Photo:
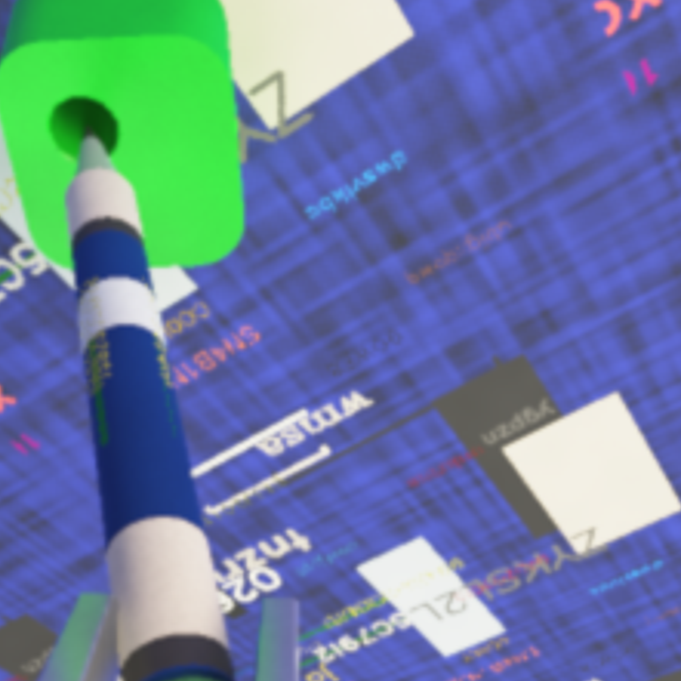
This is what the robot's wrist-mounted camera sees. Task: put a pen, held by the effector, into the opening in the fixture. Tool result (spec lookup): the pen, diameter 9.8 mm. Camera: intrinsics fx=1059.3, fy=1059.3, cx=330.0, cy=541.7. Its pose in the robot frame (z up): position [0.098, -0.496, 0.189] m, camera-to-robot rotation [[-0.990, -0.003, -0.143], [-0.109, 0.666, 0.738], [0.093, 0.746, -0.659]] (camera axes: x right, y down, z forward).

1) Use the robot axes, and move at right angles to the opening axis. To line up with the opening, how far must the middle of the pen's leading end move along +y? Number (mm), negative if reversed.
+1.9
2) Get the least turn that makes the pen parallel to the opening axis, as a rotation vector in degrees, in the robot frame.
[-3, 7, 0]
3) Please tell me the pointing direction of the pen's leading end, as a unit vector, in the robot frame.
[0.13, 0.05, -0.99]
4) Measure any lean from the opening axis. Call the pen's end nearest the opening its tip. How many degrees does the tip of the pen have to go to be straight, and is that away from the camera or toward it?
4°, toward the camera
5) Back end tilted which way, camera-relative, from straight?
Toward the camera.
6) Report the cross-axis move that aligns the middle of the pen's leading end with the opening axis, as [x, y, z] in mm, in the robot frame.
[1.0, 1.9, 0.0]
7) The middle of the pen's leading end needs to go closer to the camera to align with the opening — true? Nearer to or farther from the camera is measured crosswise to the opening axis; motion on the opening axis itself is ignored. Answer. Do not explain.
No
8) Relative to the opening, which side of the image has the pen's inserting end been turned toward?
Left
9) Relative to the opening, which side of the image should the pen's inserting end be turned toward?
Right
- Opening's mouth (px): (84, 130)
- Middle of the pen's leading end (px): (88, 129)
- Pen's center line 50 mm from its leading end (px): (117, 307)
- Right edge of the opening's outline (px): (118, 138)
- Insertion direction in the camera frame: [-0.09, -0.75, 0.66]
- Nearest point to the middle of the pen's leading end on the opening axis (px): (82, 140)
